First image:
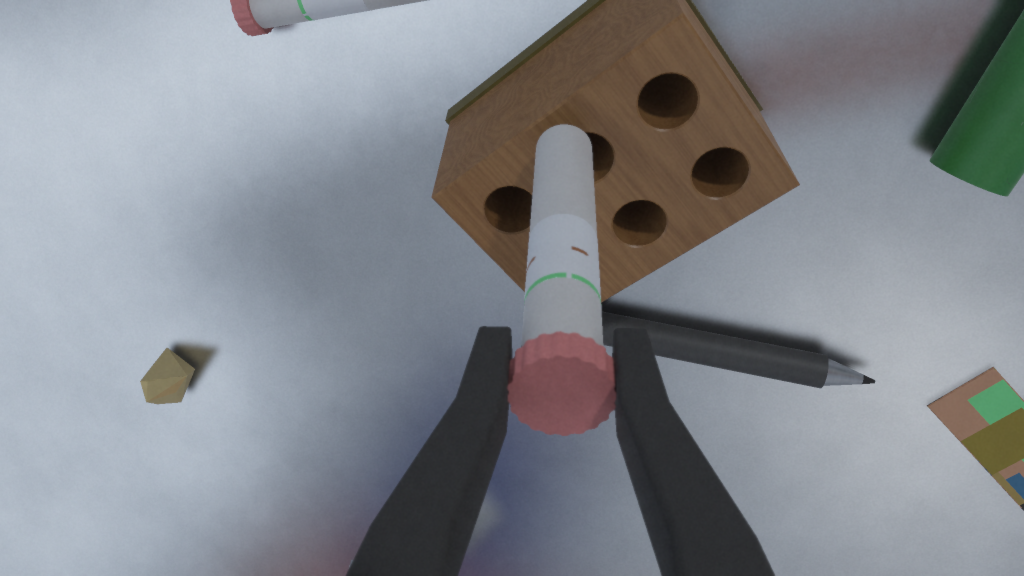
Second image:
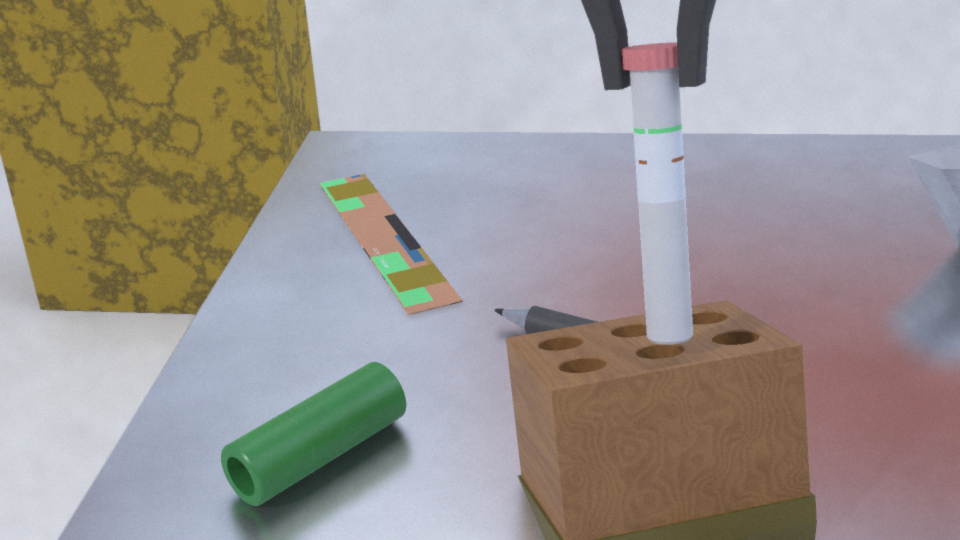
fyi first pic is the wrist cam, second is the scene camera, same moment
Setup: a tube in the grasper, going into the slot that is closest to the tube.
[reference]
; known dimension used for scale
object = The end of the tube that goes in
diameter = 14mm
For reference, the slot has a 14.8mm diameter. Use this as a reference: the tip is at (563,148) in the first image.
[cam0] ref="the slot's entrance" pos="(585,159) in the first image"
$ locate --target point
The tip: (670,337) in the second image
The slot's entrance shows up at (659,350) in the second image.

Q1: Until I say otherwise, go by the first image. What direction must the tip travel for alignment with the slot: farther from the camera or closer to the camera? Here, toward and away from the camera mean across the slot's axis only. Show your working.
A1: The first image: tip at (563,148), slot at (585,159)
The second image: tip at (670,337), slot at (659,350)
Let g be the gap along the axis, d the offset away from the first image's camera, and s the offset to the right in the first image
s ≈ -5.3 mm
In the first image it looks -3.2 mm out along the axis: 0.45 g + 0.89 d + 0.03 s = -3.2
In the second image it looks 3.6 mm out along the axis: 0.95 g + 0.3 d + 0.08 s = 3.6
Solving: g = 6.3 mm, d = -6.6 mm
So: farther
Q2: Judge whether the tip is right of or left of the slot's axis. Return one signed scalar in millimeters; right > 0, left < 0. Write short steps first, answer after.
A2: Tip at (563,148), slot at (585,159)
Gap along the axis ≈ 6.4 mm
Pushed straight in, it lands at (563,137)
Its miss has a component of 20.6 px left
Scale that way ≈ 3.87 px/mm
Offset = 20.6 / 3.87 = 5.3 mm
So: -5.3
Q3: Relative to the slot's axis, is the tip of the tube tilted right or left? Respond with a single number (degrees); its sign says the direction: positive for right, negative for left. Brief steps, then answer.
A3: Tip at (563,148)
50 mm back along its center line: (562,260)
If it were straight, that would be at (568,261)
The difference has a component of 5.4 px left
At about 5.06 px/mm, that's 5.4 / 5.06 = 1.1 mm
Its rear end leans asin(1.1 / 50) = 1° that way, so its tip points right
So: 1
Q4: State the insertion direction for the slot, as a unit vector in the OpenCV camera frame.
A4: [0.04, -0.58, 0.81]
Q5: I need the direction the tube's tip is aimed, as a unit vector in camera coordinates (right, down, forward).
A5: [0.06, -0.58, 0.81]
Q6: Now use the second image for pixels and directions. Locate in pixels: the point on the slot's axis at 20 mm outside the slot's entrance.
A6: (654,289)
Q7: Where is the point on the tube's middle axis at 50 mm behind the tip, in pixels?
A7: (660,177)
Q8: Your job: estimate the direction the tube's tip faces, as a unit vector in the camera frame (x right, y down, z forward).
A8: [0.09, 0.96, 0.25]
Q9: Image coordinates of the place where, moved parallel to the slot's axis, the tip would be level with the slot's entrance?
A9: (671,357)
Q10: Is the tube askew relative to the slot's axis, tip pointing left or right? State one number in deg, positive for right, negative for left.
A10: -1
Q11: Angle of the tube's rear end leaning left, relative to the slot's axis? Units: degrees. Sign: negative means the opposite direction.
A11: -1
